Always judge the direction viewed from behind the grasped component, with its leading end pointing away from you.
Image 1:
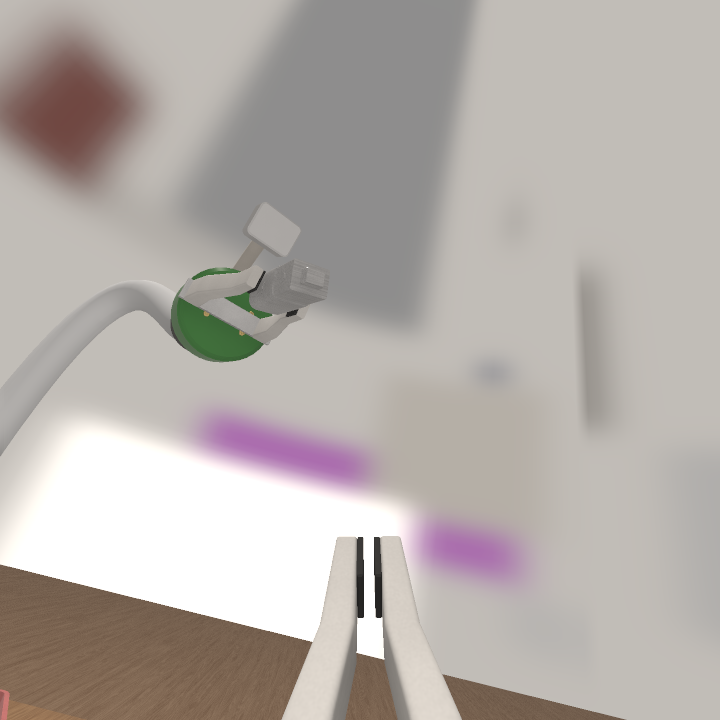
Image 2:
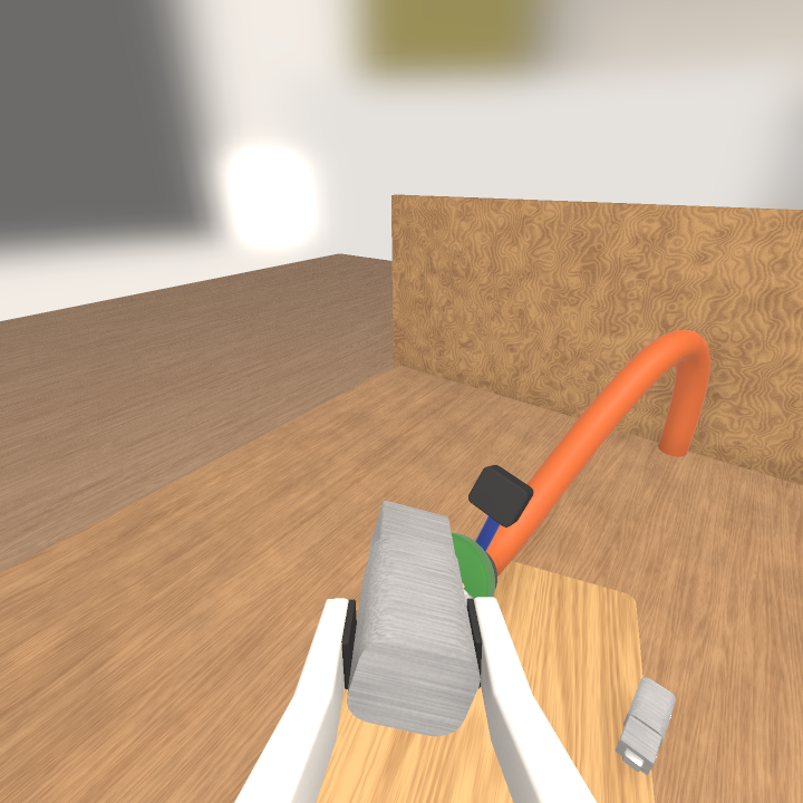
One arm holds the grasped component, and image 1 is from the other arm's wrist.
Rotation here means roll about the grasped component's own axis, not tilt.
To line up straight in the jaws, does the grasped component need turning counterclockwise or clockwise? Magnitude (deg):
counterclockwise, 17.2°
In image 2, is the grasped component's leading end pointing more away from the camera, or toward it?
away
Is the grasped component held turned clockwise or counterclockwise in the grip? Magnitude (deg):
clockwise, 17.2°
